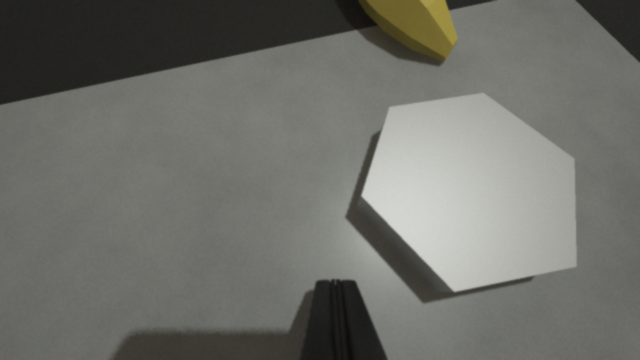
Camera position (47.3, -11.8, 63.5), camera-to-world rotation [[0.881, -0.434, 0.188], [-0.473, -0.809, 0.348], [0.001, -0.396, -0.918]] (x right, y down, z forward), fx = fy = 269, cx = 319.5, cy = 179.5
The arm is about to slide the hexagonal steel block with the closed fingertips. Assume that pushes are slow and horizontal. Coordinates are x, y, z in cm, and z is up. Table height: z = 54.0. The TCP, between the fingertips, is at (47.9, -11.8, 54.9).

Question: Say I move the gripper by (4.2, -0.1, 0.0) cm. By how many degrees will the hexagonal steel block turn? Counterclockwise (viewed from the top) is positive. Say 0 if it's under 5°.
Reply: 14

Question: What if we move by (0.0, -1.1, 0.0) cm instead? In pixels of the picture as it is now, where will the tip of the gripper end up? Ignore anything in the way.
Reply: (354, 321)
